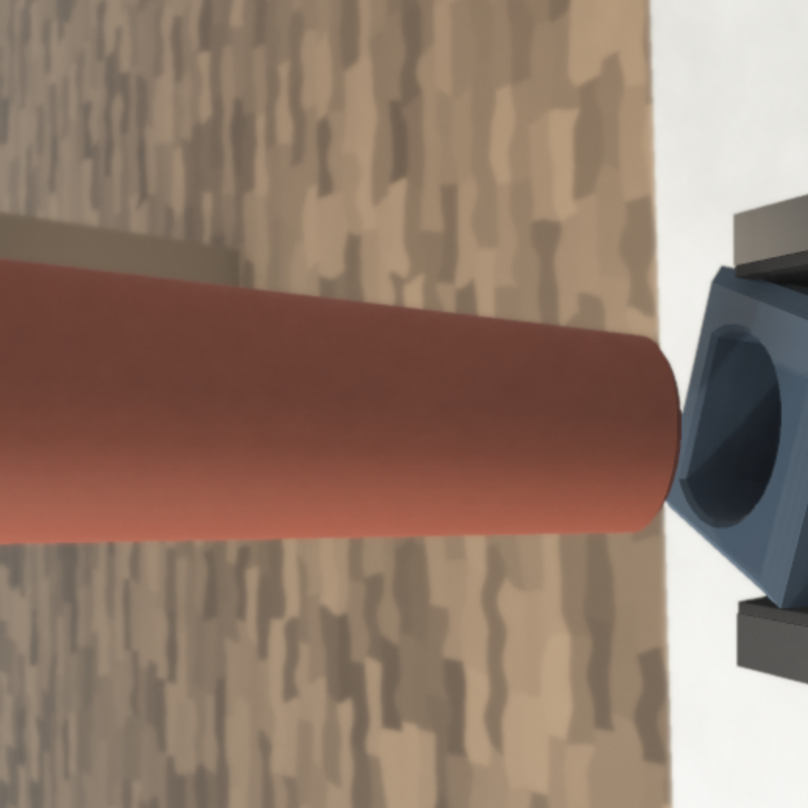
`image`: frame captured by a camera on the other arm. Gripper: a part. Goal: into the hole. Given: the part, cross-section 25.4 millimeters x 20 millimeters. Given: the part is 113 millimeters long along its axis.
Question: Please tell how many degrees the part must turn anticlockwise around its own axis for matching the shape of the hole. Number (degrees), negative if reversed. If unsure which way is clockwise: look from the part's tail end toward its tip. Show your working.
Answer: Across its tip, its midline runs from (625, 515) to (657, 348)
Matched to the hole, that would run from (625, 515) to (657, 348)
So it's rolled about 0°
Final answer: 0

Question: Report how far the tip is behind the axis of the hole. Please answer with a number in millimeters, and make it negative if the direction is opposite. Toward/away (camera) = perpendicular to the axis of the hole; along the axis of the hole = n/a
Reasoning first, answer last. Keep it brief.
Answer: Tip at (641, 434), hole at (722, 425)
Gap along the axis ≈ 10.5 mm
Pushed straight in, it lands at (711, 438)
Its miss has a component of 10.2 px away from the viewer
Scale that way ≈ 3.8 px/mm
Offset = 10.2 / 3.8 = 2.7 mm
Final answer: 2.7

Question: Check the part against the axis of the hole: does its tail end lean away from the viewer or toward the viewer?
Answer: away

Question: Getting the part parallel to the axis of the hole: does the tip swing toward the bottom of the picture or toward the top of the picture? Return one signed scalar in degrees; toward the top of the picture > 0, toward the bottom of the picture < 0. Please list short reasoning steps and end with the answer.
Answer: Tip at (641, 434)
50 mm back along its center line: (165, 409)
If it were straight, that would be at (166, 403)
The difference has a component of 6.5 px toward the bottom of the picture
At about 10.37 px/mm, that's 6.5 / 10.37 = 0.6 mm
Its tail end leans asin(0.6 / 50) = 1° that way, so its tip points toward the top of the picture
Final answer: -1

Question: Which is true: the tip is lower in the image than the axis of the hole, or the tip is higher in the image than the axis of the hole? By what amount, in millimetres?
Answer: 1.9 mm lower
